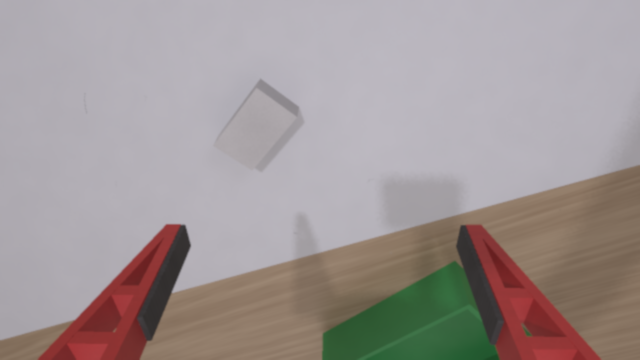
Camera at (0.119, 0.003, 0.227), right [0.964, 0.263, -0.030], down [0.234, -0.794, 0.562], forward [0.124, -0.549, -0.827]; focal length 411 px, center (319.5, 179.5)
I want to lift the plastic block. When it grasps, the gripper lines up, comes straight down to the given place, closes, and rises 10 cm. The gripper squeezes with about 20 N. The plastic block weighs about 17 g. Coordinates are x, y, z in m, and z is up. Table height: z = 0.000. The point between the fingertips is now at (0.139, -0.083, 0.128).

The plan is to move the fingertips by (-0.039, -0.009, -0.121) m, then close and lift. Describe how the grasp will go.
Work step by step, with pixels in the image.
Open fingertips: (180, 88) and (332, 86)
Their height above the table: 0.007 m
Way in: clear.
The fingers overlap it by 0.007 m from their tips.
They only catch its edge, so the first finger pushes it aside.
Answer: A finger catches its edge, and pushes it aside.

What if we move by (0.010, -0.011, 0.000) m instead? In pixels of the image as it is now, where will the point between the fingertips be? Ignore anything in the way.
(342, 266)

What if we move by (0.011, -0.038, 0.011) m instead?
(322, 341)
